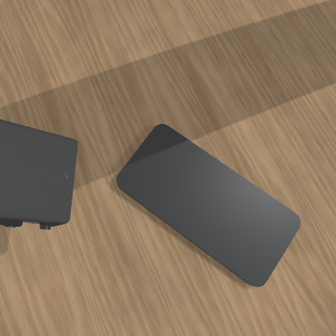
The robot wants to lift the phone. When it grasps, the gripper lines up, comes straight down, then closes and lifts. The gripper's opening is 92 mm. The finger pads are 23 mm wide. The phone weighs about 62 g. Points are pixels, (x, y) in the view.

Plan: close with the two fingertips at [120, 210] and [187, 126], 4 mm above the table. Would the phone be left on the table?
No.
